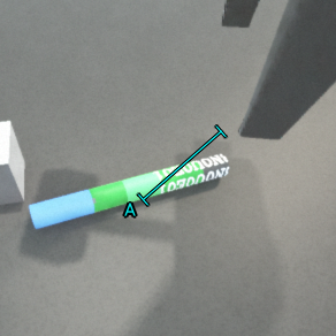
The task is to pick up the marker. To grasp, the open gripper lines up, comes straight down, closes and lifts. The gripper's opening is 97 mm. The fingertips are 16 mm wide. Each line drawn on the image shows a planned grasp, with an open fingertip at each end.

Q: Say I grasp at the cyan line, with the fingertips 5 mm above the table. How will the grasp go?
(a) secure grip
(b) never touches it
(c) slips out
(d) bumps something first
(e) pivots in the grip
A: d
